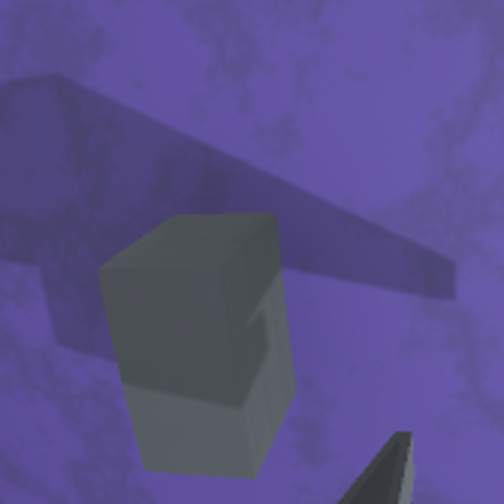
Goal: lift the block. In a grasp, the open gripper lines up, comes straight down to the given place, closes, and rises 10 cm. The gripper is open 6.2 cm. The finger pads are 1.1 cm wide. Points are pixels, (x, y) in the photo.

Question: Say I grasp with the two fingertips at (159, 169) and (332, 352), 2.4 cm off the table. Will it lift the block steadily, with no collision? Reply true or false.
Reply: false
